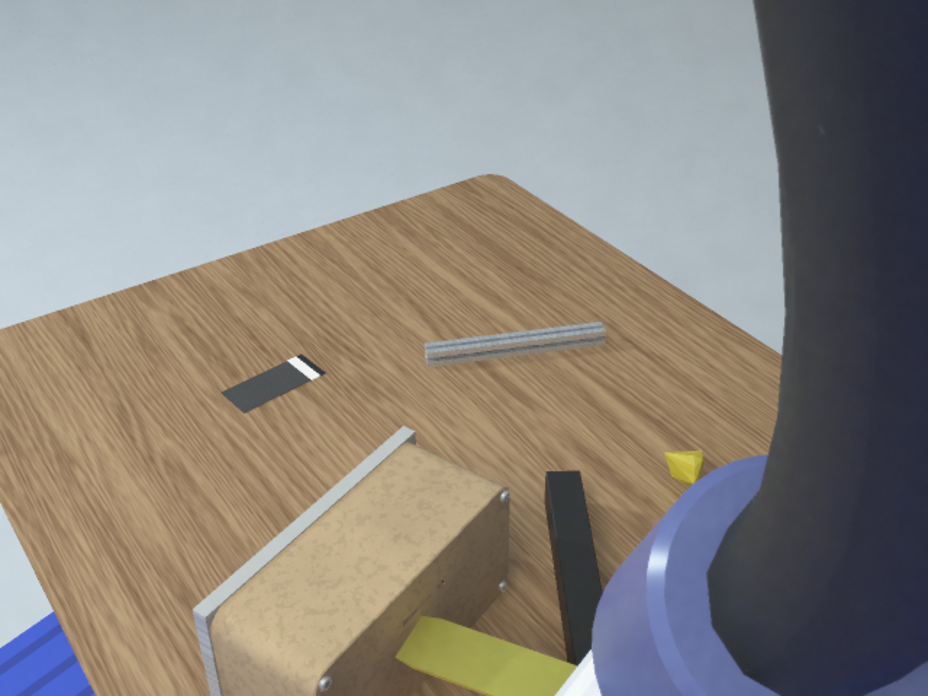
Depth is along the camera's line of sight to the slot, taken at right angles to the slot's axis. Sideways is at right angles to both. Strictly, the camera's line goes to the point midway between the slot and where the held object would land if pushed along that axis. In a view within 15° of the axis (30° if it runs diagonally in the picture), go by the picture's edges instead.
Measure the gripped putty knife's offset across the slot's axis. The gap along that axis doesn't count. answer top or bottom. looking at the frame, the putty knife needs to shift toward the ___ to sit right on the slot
top

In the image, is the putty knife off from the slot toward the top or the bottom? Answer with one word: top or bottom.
bottom

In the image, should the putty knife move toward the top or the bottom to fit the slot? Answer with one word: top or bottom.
top

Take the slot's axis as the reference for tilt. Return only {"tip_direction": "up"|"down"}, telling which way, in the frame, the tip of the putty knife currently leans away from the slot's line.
{"tip_direction": "down"}

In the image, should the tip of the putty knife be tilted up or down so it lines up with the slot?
up

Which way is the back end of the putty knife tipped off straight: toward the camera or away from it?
The back end is tipped away from the camera.

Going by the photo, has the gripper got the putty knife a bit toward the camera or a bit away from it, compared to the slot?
A bit toward the camera, 2.2 mm.

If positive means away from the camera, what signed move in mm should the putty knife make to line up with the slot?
+2.2 mm
